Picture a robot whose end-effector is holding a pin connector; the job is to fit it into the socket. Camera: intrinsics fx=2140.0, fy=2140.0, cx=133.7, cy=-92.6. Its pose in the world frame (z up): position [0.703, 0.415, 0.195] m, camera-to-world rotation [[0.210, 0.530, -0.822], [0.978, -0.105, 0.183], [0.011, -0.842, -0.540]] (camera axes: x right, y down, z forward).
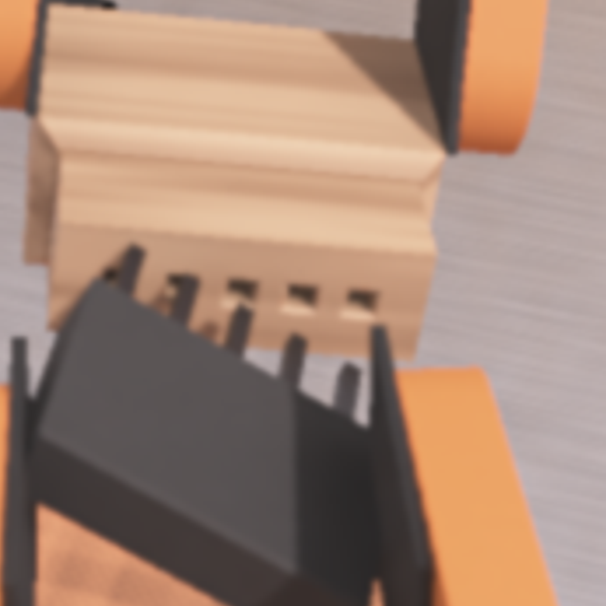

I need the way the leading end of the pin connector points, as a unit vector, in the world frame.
[-0.91, 0.40, -0.11]
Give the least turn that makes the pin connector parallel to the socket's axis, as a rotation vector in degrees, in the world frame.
[-2, 0, 12]
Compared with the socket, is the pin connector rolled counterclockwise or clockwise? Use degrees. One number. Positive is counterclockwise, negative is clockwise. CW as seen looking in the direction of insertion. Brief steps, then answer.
Across its leading end, its midline runs from (127, 247) to (357, 375)
Matched to the socket, that would run from (113, 284) to (374, 340)
So it's rolled about 21° clockwise
So: -21
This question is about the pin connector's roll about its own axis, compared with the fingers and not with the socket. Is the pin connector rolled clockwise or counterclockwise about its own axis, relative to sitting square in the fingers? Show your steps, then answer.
Across its leading end, its midline runs from (127, 247) to (357, 375)
Square in the fingers, that would run from (113, 299) to (376, 324)
So it's rolled about 29° clockwise
So: clockwise
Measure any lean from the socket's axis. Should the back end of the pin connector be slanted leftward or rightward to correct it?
It should be slanted rightward.
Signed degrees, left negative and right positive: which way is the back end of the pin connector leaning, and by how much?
-12°
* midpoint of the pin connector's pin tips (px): (243, 311)
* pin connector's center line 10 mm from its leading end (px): (214, 426)
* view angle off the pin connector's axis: 38°
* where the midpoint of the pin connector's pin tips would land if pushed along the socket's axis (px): (241, 295)
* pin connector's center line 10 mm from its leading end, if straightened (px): (255, 427)
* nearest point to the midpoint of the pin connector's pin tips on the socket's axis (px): (242, 310)
